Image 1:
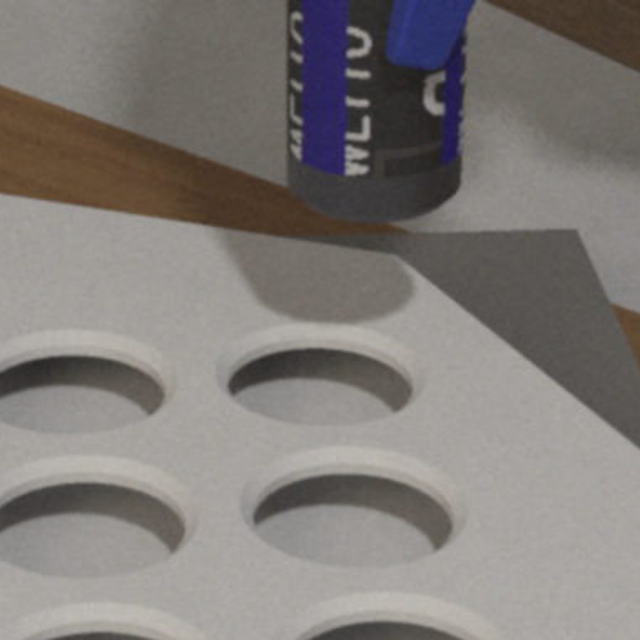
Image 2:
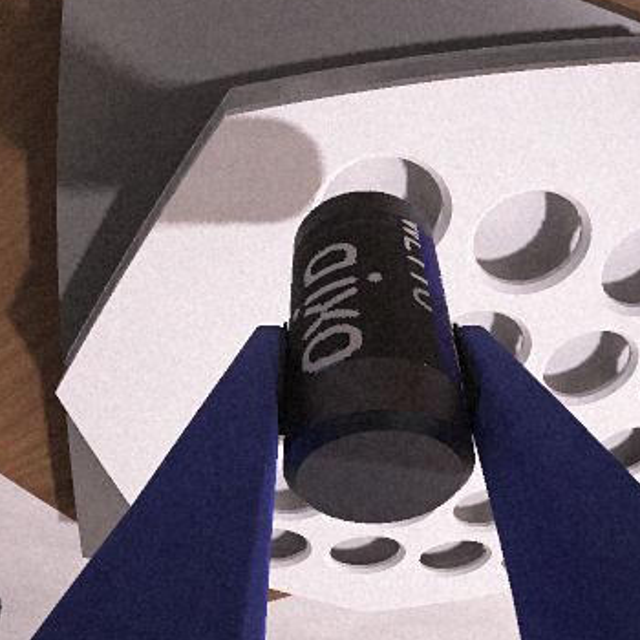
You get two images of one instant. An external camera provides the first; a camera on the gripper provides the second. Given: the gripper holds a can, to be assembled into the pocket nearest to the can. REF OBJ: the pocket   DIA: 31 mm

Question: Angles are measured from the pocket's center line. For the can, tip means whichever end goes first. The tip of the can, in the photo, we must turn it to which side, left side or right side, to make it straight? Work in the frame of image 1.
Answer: left

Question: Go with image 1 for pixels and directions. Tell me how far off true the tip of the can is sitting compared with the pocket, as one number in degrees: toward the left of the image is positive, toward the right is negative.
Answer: -2°
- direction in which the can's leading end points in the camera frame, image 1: [0.02, 0.84, 0.55]
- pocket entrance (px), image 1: (320, 372)

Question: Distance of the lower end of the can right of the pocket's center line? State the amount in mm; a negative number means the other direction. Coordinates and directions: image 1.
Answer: 7

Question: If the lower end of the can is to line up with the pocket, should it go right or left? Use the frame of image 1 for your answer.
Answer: left
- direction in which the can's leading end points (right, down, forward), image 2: [0.00, -0.70, 0.72]

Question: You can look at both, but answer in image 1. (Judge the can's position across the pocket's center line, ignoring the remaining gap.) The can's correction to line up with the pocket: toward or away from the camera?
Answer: Toward

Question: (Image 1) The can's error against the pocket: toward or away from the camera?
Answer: Away
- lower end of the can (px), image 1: (373, 192)
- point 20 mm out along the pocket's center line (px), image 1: (325, 264)
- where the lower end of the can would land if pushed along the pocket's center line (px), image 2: (352, 177)
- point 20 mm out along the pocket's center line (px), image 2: (392, 263)
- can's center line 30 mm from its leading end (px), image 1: (376, 14)
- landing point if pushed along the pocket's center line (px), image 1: (365, 342)
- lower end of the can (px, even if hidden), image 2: (363, 244)
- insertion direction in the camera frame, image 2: [-0.04, -0.68, 0.73]
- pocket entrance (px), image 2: (382, 215)
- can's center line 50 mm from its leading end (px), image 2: (377, 442)

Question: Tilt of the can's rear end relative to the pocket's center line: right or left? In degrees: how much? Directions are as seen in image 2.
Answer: left, 3°

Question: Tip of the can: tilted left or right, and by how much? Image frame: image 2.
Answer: Right by 3°

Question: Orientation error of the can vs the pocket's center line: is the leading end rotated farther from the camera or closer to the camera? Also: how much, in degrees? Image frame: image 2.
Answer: closer, 1°

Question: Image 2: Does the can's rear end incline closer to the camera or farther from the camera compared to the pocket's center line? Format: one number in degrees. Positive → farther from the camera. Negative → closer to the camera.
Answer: 1
